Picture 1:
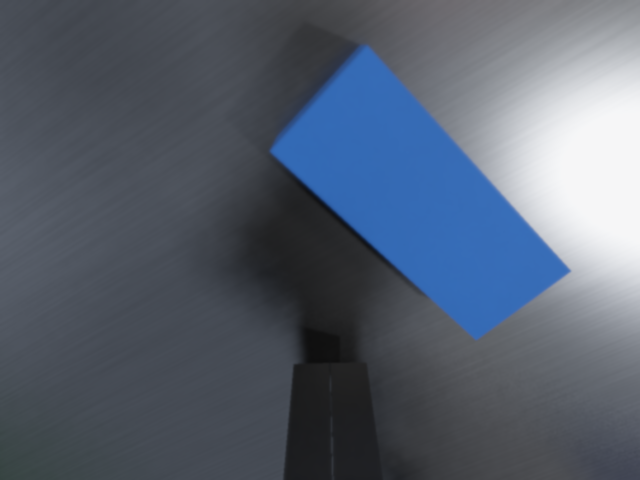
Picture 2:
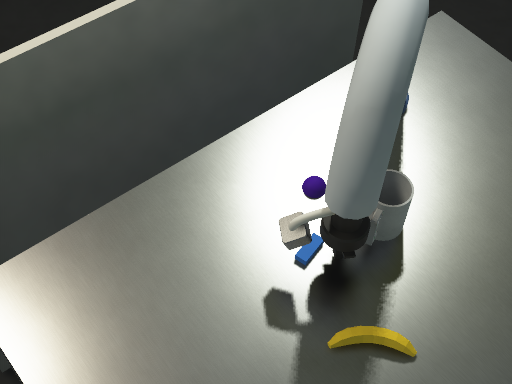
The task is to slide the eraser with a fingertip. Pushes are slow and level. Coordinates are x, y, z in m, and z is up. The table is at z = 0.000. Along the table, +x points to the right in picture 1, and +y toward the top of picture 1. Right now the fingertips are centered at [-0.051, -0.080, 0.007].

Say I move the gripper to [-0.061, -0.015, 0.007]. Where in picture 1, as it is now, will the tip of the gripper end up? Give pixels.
[273, 91]

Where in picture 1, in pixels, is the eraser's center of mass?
[422, 203]

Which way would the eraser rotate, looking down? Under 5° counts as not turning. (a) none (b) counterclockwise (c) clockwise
c

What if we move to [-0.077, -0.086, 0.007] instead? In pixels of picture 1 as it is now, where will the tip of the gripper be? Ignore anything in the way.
[222, 412]
